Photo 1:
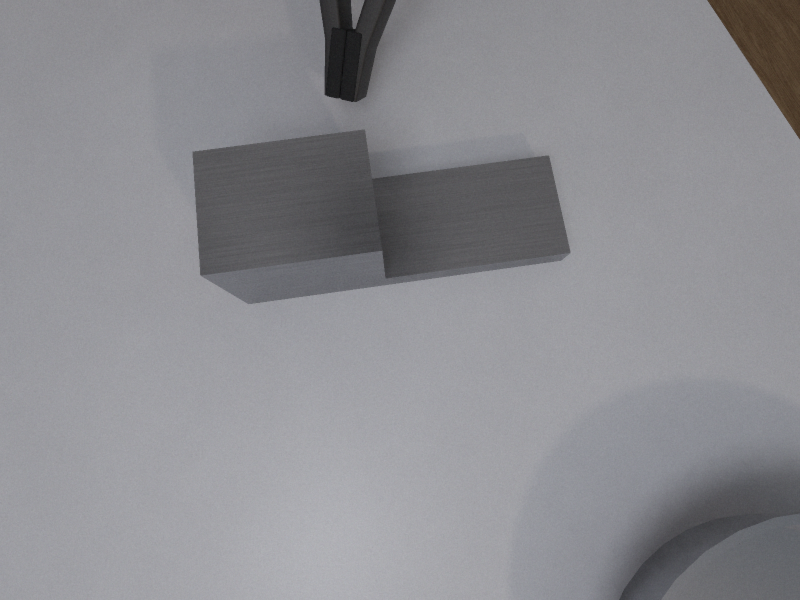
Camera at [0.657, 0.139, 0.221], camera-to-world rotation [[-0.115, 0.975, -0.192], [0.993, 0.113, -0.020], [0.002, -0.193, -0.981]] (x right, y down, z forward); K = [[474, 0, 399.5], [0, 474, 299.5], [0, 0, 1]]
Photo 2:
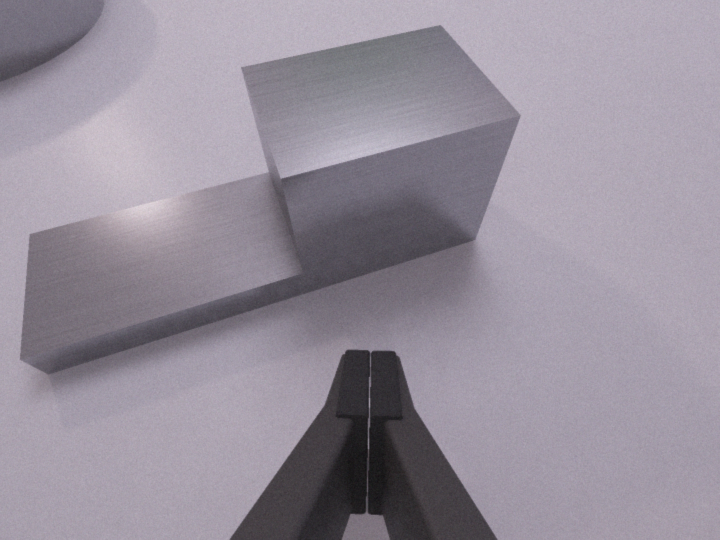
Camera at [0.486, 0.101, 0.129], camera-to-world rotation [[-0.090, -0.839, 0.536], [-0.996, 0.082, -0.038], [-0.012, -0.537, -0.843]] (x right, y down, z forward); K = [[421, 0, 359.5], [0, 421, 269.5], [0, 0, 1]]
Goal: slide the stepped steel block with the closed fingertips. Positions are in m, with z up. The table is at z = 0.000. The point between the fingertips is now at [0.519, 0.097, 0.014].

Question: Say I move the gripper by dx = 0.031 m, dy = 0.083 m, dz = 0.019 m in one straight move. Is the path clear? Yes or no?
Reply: Yes

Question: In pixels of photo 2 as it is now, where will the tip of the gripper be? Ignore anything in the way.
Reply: [48, 284]
